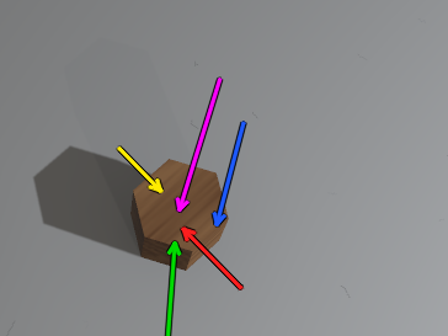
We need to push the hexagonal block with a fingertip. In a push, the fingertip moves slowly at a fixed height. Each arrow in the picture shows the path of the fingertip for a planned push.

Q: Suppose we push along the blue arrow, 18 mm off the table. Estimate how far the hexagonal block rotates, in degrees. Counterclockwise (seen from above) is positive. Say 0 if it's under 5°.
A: -30
